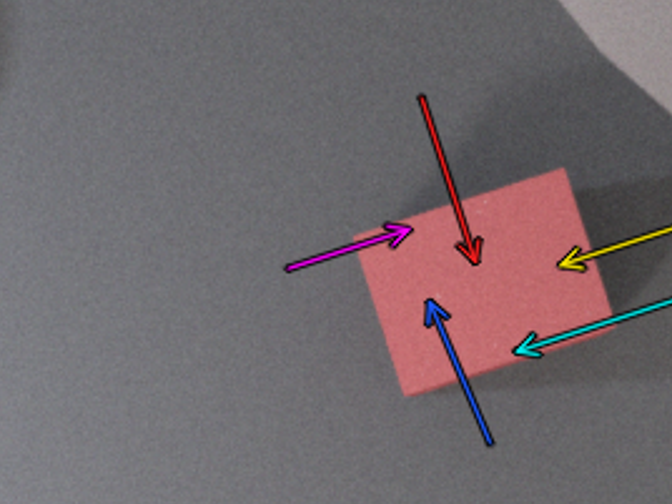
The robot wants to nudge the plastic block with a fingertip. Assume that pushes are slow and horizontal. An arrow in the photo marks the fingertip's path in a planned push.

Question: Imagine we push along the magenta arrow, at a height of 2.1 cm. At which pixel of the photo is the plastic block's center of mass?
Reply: (484, 288)

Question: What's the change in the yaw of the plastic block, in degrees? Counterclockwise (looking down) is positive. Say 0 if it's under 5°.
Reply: -17
